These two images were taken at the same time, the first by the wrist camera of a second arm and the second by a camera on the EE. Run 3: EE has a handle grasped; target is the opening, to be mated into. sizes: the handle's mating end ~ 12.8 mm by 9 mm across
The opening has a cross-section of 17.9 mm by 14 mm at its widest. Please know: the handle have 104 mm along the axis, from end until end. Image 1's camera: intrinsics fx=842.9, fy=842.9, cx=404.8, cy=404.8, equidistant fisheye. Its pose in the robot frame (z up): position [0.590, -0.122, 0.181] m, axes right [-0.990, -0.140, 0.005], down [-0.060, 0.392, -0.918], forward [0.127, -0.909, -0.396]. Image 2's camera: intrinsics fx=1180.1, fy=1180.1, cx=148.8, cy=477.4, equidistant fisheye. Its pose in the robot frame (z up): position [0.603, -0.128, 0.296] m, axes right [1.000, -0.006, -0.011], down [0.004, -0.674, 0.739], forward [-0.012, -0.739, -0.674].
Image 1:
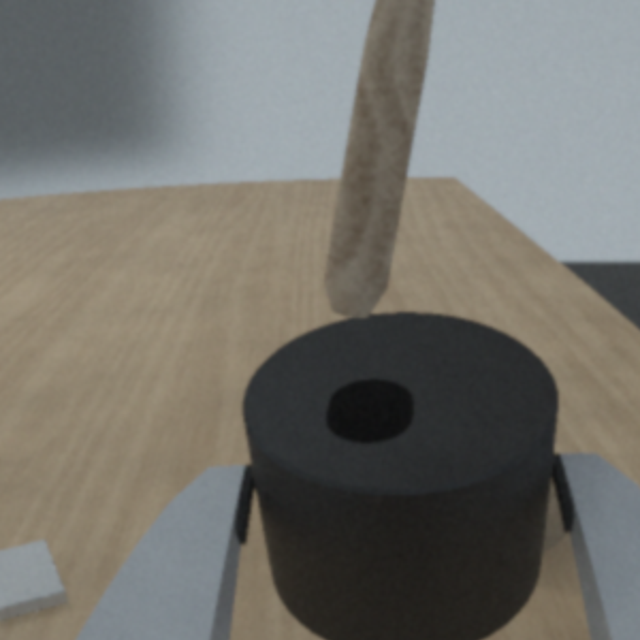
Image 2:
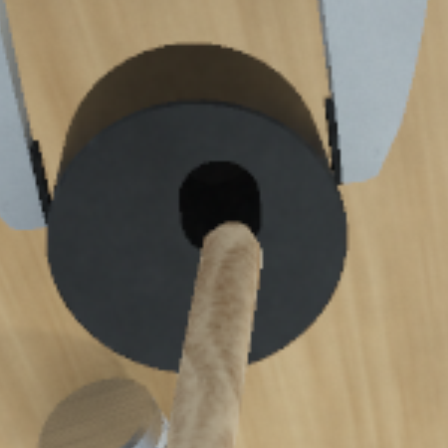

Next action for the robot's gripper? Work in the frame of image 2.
Tilt the handle's back end 11° to the right and 19° nearer to the camera, pivoting on its leading end. Roll it 4° anticlockwise, as seen from its back end. Shift the handle 2.6 mm further from the camera. Then guide it straight in.
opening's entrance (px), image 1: (370, 409)
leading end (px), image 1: (351, 312)
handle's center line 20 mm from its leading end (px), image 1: (374, 177)
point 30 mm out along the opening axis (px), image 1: (360, 238)
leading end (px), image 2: (234, 239)
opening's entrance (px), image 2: (220, 208)
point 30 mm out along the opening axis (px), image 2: (228, 285)
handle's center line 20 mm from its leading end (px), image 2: (219, 333)
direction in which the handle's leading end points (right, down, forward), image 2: [0.16, -0.81, 0.56]
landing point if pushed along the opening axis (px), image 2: (228, 194)
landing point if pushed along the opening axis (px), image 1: (358, 419)
